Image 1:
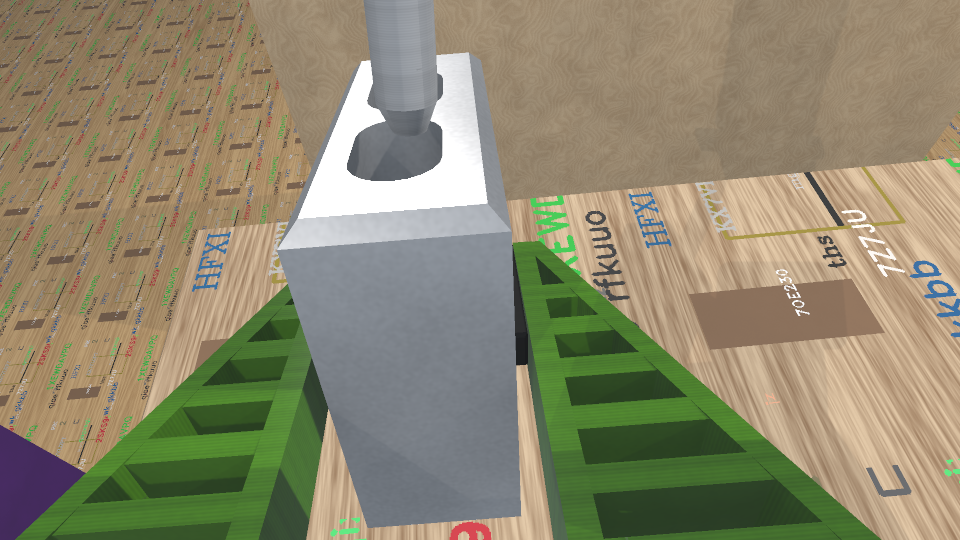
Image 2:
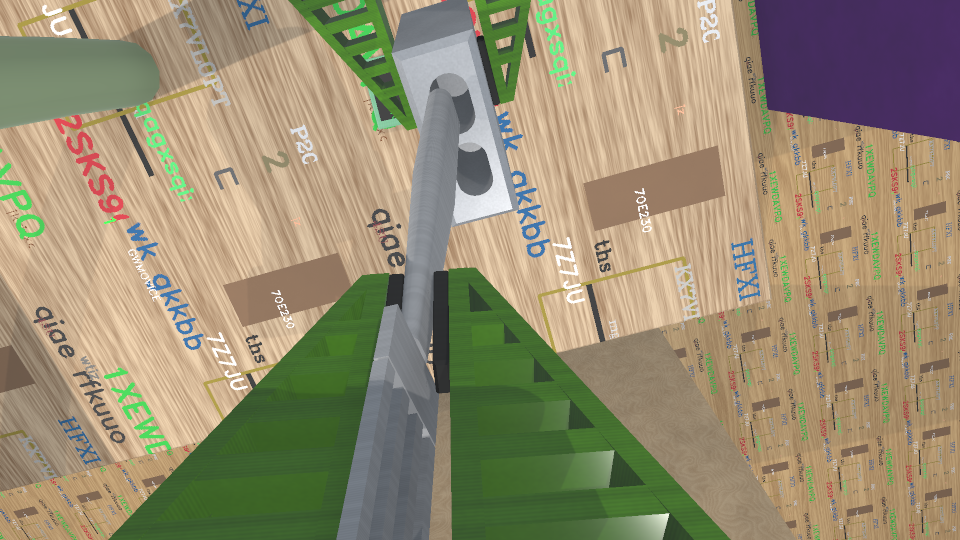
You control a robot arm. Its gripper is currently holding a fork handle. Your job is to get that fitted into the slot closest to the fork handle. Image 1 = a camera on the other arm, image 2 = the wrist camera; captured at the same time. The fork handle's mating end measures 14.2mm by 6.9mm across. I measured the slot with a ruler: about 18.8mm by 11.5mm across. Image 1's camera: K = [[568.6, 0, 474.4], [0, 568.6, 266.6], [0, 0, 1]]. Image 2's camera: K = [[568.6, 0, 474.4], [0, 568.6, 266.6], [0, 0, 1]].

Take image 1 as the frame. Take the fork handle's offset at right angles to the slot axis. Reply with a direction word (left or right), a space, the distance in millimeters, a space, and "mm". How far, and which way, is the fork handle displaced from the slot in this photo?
right 2.1 mm
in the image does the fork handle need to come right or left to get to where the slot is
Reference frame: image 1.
left
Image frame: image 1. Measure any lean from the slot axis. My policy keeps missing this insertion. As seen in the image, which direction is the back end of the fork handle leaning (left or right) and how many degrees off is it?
Right, 3 degrees
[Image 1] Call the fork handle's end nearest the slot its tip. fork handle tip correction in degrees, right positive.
3
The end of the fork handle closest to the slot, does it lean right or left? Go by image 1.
It leans left.
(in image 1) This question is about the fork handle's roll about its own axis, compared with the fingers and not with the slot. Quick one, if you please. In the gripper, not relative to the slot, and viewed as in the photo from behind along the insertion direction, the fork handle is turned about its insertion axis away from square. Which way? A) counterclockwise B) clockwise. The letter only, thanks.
A
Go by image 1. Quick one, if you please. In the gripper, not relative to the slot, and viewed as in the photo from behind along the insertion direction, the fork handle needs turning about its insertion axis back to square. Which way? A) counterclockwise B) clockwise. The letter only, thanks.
B
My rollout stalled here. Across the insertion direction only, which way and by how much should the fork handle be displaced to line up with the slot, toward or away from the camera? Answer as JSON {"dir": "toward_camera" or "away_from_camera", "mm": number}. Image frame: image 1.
{"dir": "away_from_camera", "mm": 1.3}
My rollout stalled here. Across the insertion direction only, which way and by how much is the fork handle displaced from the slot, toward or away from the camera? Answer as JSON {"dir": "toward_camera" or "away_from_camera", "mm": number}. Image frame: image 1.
{"dir": "toward_camera", "mm": 1.3}
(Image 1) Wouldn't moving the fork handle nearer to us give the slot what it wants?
No
